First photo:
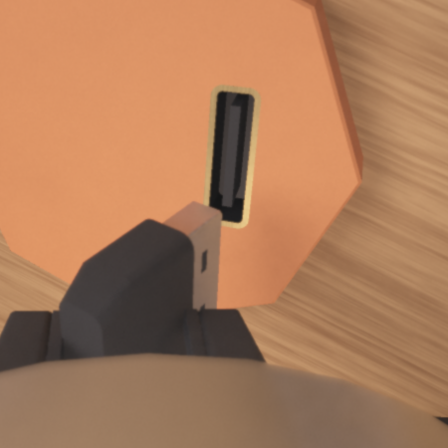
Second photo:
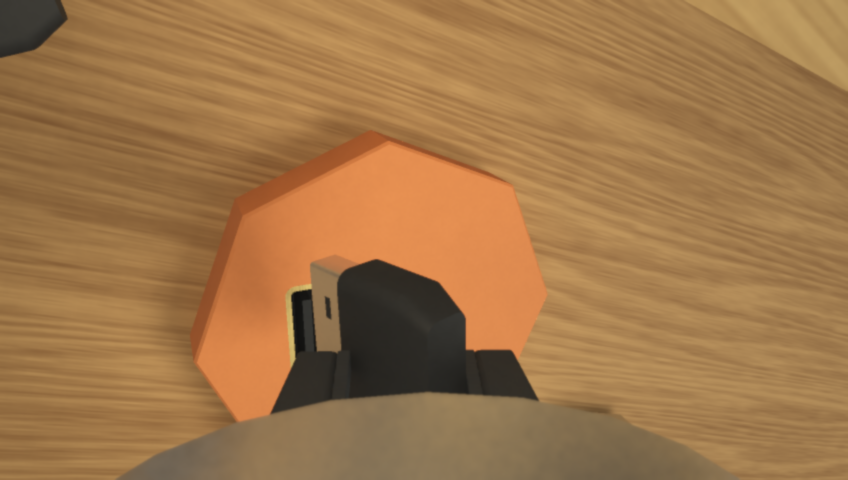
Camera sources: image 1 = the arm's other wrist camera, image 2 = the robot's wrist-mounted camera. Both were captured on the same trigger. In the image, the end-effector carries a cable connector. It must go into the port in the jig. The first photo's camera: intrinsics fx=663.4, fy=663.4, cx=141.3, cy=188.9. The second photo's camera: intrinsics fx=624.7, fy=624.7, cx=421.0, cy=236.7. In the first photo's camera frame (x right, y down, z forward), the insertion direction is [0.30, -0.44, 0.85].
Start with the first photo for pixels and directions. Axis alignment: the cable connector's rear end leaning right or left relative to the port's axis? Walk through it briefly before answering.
Leading end at [204, 267]
20 mm back along its center line: [132, 329]
If it were straight, that would be at [174, 339]
The difference has a component of 43.5 px left
At about 6.57 px/mm, that's 43.5 / 6.57 = 6.6 mm
Its rear end leans asin(6.6 / 20) = 19° that way, so its leading end points right
Final answer: left
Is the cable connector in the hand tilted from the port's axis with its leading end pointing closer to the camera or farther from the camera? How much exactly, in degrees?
closer, 10 degrees
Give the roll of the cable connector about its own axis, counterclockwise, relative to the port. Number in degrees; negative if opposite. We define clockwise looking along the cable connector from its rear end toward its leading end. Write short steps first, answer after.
Across its leading end, its midline runs from [190, 261] to [219, 274]
Matched to the port, that would run from [190, 261] to [219, 274]
So it's rolled about 0°
Final answer: 0
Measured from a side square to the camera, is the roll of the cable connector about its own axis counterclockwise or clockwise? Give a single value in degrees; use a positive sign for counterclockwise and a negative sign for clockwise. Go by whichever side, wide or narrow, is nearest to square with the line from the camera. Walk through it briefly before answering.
Across its leading end, its midline runs from [190, 261] to [219, 274]
Square to the camera, that would run from [193, 254] to [216, 281]
So it's rolled about 36° counterclockwise
Final answer: +36
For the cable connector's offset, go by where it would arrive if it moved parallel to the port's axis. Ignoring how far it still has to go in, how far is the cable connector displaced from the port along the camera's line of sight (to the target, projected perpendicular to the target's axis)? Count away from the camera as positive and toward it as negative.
+13.3 mm
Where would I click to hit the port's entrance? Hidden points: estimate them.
[230, 159]
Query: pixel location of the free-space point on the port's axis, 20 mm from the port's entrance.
[206, 209]
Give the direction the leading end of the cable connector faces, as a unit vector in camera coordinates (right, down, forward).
[0.63, -0.40, 0.67]
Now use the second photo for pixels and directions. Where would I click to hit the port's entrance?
[310, 344]
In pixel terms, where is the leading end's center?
[328, 322]
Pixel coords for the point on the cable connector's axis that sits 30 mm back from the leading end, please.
[443, 383]
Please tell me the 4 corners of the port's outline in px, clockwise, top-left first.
[290, 292], [323, 286], [328, 392], [298, 399]
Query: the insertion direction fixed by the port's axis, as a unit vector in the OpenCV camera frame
[-0.38, -0.34, 0.86]
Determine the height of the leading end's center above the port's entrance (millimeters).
16.2 mm
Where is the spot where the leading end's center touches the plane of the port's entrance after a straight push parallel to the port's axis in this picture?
[308, 286]
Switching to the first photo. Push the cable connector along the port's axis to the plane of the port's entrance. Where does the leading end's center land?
[223, 223]
